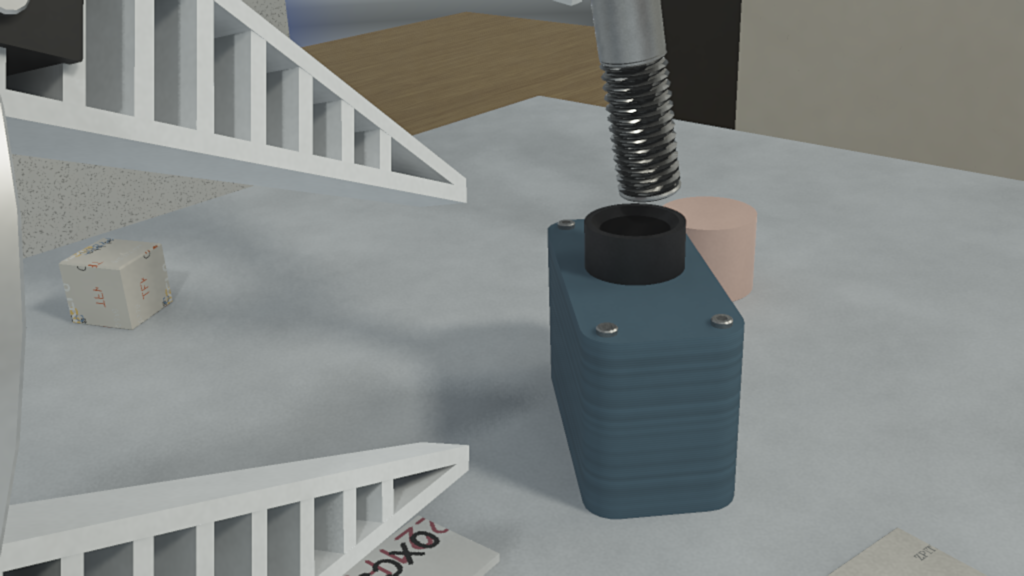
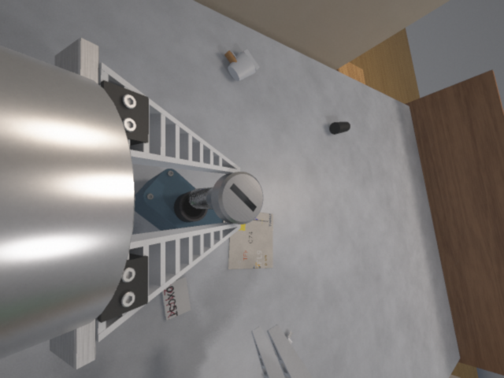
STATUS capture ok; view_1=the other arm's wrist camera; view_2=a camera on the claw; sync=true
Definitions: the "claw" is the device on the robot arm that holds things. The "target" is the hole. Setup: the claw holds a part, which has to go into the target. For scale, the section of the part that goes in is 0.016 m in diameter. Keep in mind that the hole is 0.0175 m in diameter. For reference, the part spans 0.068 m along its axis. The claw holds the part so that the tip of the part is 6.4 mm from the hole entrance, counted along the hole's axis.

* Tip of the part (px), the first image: (650,190)
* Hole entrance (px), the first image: (635,220)
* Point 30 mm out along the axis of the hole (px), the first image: (636,100)
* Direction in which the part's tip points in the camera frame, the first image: [0.18, 0.88, 0.44]
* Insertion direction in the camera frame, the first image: [0.04, 0.91, 0.41]
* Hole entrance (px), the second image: (194,206)
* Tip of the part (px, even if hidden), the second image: (197,198)
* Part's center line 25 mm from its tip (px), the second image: (211,198)
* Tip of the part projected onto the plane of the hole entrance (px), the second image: (194,199)
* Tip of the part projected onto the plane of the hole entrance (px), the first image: (649,214)
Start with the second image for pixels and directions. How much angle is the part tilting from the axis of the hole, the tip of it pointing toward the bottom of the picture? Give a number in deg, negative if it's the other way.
-6
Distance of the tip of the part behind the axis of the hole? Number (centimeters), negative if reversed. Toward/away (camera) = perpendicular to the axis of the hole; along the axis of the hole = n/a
+0.16
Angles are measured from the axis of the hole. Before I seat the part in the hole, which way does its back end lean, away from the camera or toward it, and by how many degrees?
Toward the camera, by 6 degrees.
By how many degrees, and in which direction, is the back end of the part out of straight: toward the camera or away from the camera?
6°, toward the camera
